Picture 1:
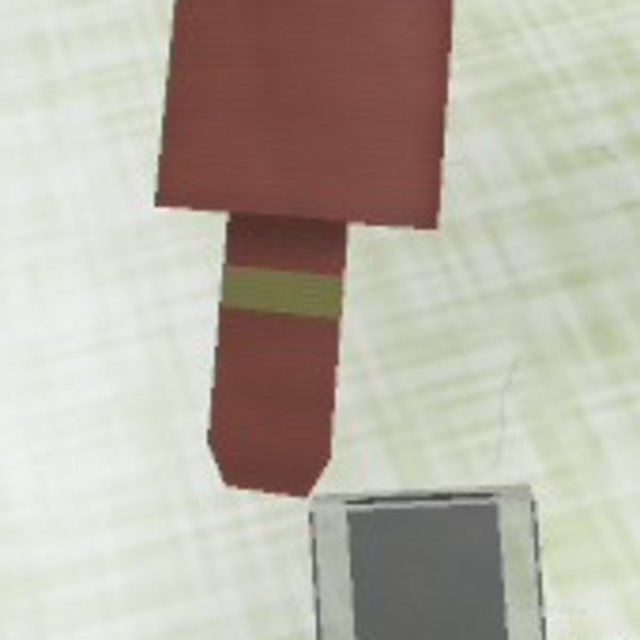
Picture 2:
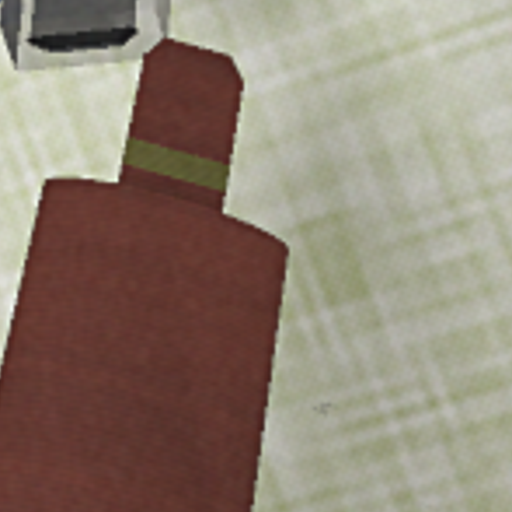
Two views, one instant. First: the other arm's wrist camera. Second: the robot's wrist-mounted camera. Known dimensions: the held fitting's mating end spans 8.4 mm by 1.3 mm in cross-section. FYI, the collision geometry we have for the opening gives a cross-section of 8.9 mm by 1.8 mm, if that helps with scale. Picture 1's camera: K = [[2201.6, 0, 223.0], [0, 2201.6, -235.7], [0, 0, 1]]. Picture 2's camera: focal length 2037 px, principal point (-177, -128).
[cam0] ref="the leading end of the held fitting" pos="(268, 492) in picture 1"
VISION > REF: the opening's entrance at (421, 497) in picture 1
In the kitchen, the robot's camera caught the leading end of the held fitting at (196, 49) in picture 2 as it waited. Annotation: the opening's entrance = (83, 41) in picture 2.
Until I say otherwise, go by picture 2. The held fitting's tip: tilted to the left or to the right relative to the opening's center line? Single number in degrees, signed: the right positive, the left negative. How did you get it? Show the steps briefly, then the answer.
Tip at (196, 49)
30 mm back along its center line: (136, 374)
If it were straight, that would be at (190, 359)
The difference has a component of 53.2 px to the left
At about 13.94 px/mm, that's 53.2 / 13.94 = 3.8 mm
Its rear end leans asin(3.8 / 30) = 7° that way, so its tip points to the right
=> 7

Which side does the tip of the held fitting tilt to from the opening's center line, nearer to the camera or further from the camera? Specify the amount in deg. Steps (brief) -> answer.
If it were straight, the held fitting would be seen about 48° from end-on
It's seen about 54° from end-on
Its rear end leans 54 - 48 = 6° further from the camera, so its tip points nearer to the camera
=> Nearer, 6°

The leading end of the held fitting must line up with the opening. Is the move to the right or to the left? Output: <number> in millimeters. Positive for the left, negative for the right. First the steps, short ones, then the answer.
Tip at (196, 49), opening at (83, 41)
Gap along the axis ≈ 0.5 mm
Pushed straight in, it lands at (196, 44)
Its miss has a component of 113.4 px to the right
Scale that way ≈ 12.15 px/mm
Offset = 113.4 / 12.15 = 9.3 mm
=> 9.3

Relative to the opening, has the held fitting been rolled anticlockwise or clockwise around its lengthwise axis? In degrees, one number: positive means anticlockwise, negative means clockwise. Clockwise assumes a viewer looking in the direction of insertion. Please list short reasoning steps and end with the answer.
Across its tip, its midline runs from (164, 40) to (228, 57)
Matched to the opening, that would run from (164, 48) to (229, 49)
So it's rolled about 24° clockwise
=> -24
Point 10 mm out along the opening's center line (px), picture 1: (408, 324)
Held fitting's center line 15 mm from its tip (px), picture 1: (289, 239)
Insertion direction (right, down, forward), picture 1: [0.06, 0.99, -0.16]
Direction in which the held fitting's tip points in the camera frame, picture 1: [-0.09, 0.97, -0.22]
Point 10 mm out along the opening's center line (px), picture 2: (76, 133)
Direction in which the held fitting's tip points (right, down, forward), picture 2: [0.26, -0.74, 0.62]
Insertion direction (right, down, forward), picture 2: [0.15, -0.68, 0.72]
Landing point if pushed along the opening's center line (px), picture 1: (268, 500)

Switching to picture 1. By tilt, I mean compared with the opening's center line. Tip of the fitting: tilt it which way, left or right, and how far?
9° to the right

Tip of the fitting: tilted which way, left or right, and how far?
9° to the left

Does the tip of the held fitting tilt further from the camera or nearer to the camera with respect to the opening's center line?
Nearer
